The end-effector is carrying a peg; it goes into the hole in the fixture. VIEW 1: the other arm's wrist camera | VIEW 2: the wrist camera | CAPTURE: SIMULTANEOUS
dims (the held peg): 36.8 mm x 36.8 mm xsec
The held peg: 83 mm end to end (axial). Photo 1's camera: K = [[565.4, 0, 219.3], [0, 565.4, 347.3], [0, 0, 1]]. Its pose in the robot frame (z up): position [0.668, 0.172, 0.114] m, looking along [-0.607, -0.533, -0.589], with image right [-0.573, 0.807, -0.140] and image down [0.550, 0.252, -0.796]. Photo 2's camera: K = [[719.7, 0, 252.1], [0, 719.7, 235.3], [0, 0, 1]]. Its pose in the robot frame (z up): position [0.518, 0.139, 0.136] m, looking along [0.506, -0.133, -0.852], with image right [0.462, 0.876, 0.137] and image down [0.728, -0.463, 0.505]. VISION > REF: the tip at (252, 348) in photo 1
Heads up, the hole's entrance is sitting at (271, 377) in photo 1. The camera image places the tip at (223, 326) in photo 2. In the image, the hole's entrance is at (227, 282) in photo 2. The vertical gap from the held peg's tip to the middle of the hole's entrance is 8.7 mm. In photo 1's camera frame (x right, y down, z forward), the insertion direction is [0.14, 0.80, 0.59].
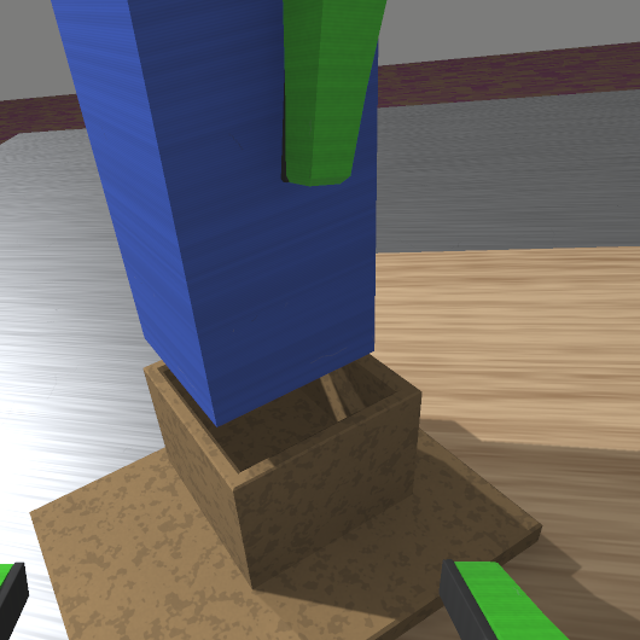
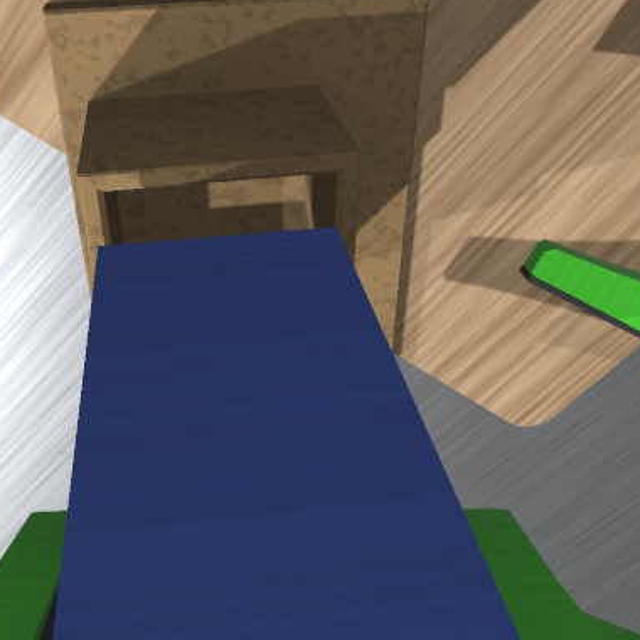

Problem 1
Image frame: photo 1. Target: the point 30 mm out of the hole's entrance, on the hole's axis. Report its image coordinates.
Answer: (258, 261)

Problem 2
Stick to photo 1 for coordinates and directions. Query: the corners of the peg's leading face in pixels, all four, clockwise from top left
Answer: (152, 342), (276, 291), (365, 355), (220, 425)

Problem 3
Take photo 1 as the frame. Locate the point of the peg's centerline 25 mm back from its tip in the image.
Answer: (237, 245)

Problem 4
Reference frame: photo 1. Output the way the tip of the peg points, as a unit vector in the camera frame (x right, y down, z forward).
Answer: [0.15, 0.80, 0.58]

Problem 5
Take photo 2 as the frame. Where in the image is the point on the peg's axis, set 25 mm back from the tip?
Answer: (239, 436)

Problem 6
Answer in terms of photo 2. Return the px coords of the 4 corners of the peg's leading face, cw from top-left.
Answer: (107, 248), (326, 230), (320, 392), (131, 411)

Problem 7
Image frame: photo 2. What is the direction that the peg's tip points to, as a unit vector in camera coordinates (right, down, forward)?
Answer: [-0.12, -0.51, 0.85]

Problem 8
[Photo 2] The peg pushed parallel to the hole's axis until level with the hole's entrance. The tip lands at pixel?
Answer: (218, 296)

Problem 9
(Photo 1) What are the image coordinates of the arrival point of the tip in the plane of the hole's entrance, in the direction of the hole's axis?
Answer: (256, 378)

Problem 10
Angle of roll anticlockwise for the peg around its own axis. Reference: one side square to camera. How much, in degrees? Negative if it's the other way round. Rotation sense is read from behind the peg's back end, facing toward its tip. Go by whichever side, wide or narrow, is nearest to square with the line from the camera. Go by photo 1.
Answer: 25.9

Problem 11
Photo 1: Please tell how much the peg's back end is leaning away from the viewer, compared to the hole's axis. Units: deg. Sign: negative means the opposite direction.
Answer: 0.7

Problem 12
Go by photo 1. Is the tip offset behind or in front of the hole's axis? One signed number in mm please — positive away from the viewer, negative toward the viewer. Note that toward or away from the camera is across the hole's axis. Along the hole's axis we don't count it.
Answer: 0.3

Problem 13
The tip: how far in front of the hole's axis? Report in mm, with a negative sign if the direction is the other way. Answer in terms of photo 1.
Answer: -0.3
